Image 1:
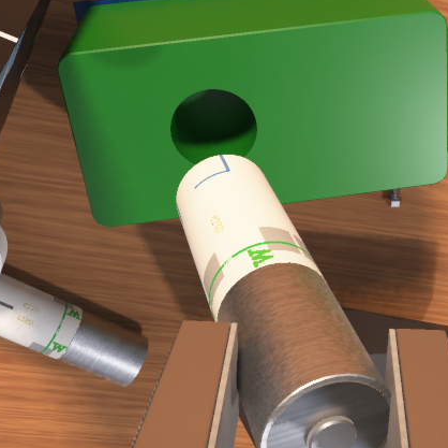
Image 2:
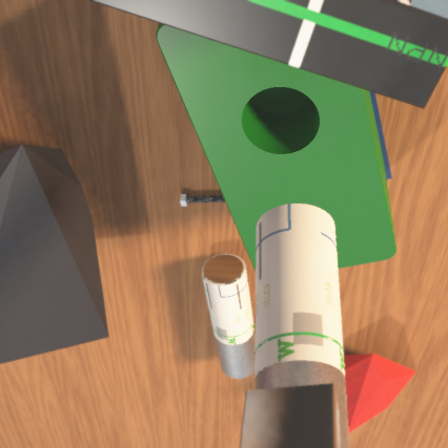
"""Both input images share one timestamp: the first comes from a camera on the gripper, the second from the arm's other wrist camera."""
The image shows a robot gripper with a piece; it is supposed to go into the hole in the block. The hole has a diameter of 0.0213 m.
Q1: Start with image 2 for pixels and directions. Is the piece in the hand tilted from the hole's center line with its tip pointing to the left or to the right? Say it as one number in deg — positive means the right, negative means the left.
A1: -1
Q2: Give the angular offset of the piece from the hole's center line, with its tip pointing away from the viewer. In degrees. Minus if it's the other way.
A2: -11
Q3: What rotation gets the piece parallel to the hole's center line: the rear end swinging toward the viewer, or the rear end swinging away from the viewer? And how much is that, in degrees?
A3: Toward, 11 degrees
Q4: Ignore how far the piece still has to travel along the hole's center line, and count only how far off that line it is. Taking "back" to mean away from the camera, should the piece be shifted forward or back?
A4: forward
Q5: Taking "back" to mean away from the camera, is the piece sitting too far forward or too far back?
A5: too far back
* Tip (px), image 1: (222, 196)
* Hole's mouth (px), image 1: (214, 129)
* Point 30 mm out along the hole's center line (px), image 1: (215, 185)
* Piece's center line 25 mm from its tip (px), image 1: (253, 264)
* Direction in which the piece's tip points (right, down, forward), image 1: [-0.31, -0.43, 0.85]
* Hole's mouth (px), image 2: (280, 121)
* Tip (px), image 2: (295, 227)
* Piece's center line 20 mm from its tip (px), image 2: (297, 300)
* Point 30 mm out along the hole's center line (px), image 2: (279, 191)
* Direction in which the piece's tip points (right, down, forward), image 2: [-0.02, -0.85, 0.52]
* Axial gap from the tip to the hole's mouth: 42.2 mm
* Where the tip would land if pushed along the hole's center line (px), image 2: (295, 124)
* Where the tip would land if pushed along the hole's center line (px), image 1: (219, 115)
